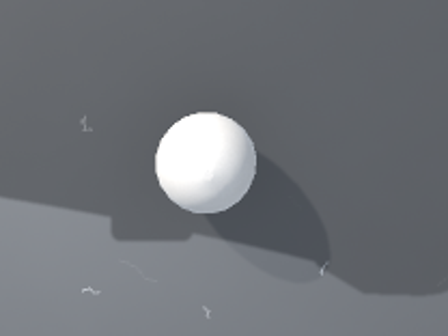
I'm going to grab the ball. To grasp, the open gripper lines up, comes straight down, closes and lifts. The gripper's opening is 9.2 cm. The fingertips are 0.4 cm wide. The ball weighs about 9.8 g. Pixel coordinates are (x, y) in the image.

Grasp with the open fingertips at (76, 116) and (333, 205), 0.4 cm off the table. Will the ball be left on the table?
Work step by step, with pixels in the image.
Way in: clear.
The fingers overlap it by 2.7 cm from their tips.
Width at the pads: 3.0 cm
Once gripped, the pads press on it head-on.
Weight: about 9.8 g
Center of mass: (205, 163), 0.1 cm horizontally from the middle of where it's gripped
The pads can hold that.
Answer: No.
